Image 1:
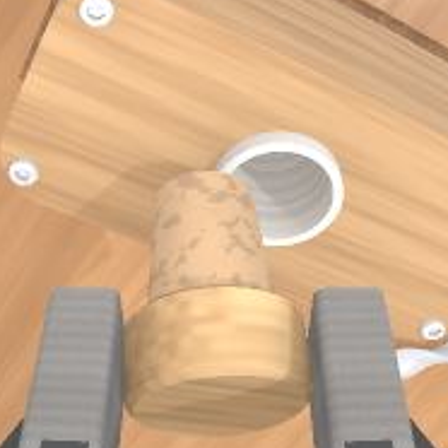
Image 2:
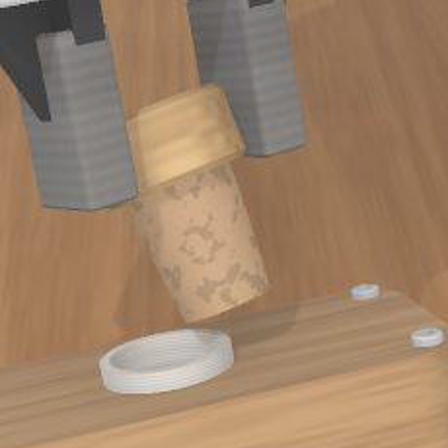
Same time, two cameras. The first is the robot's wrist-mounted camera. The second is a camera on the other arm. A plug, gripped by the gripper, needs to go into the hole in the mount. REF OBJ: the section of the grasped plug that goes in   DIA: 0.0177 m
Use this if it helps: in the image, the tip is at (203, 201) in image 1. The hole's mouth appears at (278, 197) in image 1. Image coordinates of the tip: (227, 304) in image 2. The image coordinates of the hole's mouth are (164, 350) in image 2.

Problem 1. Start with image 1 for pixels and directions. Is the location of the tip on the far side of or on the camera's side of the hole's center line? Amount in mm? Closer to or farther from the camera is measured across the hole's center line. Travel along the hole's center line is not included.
Camera's side, 3.2 mm
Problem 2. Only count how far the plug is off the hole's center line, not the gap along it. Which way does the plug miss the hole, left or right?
left
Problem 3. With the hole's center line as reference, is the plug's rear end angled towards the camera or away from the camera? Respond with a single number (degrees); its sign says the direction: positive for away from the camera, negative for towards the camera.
15
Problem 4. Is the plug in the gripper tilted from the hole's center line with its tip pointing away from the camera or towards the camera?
Towards
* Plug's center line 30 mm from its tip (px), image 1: (218, 384)
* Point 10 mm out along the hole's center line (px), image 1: (282, 238)
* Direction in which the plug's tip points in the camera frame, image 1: [-0.08, -0.81, 0.58]
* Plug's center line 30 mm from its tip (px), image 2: (156, 132)
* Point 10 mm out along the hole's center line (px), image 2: (153, 290)
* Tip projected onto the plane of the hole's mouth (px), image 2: (232, 329)
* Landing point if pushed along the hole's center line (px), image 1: (203, 184)
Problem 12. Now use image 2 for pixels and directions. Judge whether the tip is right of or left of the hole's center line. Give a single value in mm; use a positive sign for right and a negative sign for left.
11.2
